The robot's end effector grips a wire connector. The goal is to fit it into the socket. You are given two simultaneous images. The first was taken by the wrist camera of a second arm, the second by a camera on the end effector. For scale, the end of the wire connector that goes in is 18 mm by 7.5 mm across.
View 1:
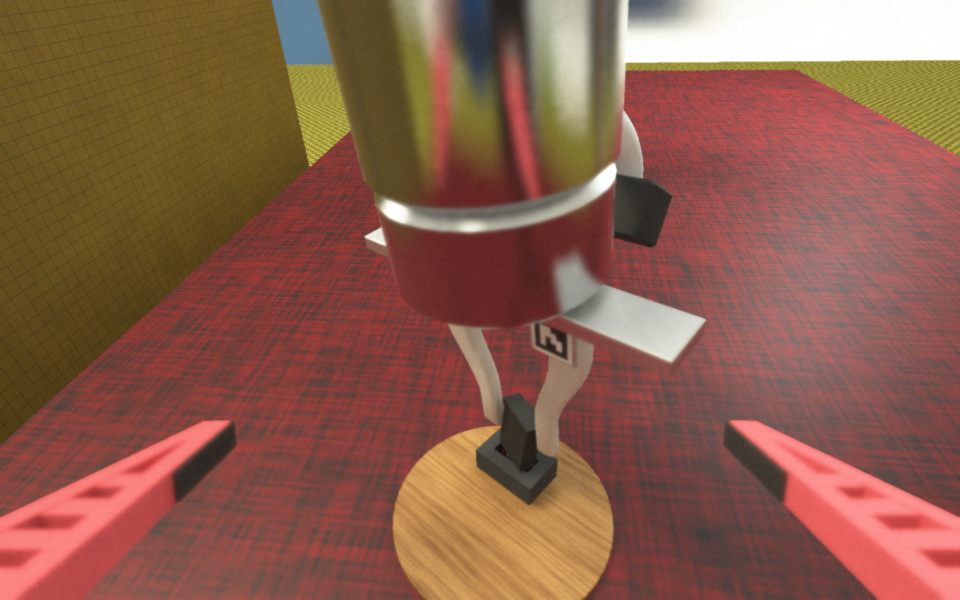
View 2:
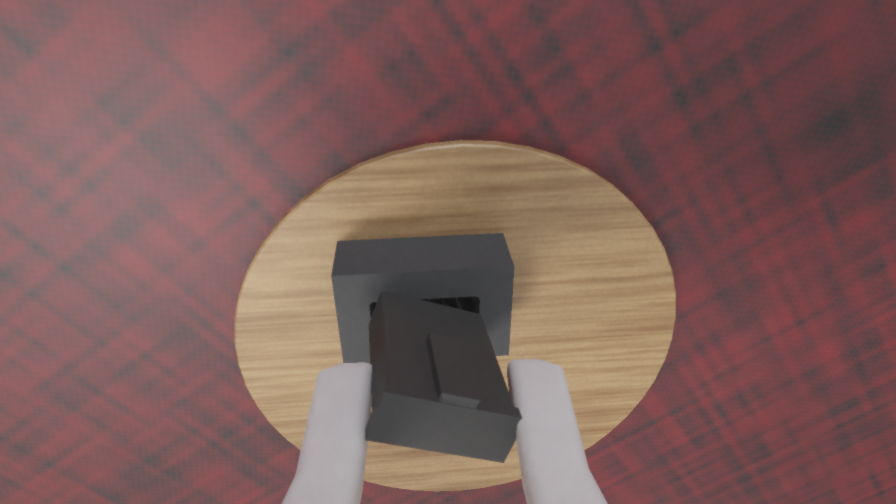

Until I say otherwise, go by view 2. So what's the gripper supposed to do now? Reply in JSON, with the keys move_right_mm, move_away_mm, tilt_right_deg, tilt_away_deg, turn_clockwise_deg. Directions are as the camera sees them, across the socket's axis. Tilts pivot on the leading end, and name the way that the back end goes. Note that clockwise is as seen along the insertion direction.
{"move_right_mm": 0.0, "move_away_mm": 0.1, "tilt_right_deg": -4, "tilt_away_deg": 4, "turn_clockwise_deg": -22}
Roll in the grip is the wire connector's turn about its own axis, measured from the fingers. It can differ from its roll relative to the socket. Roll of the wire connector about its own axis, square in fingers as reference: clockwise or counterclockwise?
Clockwise
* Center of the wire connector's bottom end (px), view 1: (516, 453)
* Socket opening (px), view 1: (516, 454)
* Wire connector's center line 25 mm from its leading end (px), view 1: (523, 412)
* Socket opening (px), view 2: (425, 318)
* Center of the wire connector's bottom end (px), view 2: (425, 320)
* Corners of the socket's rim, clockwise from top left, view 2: (368, 302), (479, 296), (479, 333), (372, 339)
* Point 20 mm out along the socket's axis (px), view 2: (432, 406)
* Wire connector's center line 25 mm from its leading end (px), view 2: (447, 427)
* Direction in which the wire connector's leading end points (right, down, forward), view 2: [-0.15, -0.45, 0.88]
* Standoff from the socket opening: 1 mm
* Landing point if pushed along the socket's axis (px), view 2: (425, 317)
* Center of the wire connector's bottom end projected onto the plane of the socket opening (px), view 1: (516, 454)
